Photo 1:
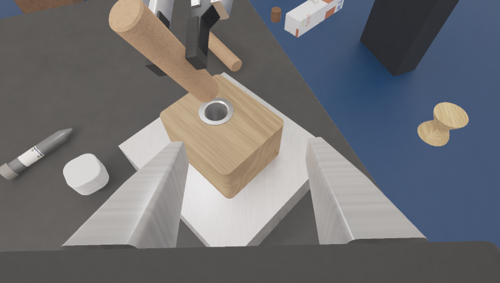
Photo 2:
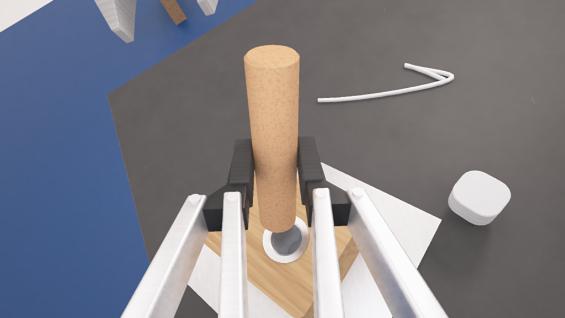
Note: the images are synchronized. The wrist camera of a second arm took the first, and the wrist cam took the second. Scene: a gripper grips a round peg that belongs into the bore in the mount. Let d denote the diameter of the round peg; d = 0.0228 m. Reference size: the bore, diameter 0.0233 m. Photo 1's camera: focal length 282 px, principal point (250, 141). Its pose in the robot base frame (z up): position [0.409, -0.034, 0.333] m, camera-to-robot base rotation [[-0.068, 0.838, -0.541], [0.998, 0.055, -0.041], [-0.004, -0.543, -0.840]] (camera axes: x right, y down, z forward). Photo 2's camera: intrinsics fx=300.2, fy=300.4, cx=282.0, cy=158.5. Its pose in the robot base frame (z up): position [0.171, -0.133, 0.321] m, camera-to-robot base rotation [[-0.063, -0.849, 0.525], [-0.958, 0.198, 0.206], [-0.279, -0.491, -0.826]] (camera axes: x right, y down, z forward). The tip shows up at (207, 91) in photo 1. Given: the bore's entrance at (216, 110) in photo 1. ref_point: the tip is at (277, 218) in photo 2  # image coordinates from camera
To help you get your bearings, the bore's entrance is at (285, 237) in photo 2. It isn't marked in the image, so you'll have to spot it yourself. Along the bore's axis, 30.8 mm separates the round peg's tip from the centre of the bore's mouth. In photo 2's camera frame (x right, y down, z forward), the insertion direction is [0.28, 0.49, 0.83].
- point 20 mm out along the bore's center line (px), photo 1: (213, 96)
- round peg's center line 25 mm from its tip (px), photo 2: (276, 191)
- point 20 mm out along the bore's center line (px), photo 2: (277, 229)
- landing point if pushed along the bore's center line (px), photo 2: (290, 233)
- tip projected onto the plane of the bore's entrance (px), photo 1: (211, 112)
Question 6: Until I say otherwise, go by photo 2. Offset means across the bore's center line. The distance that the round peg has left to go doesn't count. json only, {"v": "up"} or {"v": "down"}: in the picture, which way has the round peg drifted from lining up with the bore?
{"v": "up"}
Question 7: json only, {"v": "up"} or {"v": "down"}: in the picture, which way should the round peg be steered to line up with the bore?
{"v": "down"}
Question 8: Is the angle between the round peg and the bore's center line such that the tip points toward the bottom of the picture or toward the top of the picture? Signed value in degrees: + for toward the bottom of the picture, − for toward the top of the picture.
19
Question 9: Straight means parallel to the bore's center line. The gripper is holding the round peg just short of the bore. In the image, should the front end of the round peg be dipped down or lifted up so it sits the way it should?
up
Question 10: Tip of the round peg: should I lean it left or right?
Right.
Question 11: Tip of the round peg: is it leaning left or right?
Left.
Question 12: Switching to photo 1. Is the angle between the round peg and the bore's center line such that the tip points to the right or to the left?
right
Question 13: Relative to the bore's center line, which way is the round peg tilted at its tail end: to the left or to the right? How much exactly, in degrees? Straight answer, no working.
20 degrees left
